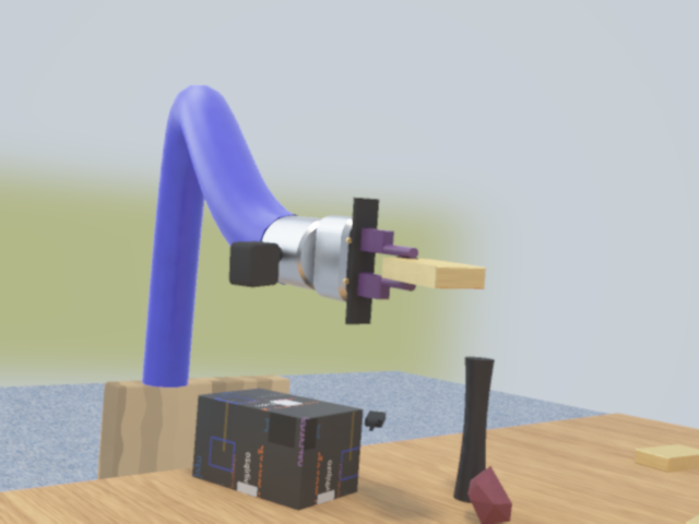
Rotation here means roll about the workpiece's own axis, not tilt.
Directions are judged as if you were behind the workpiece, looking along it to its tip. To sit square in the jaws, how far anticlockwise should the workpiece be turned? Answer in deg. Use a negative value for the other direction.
0
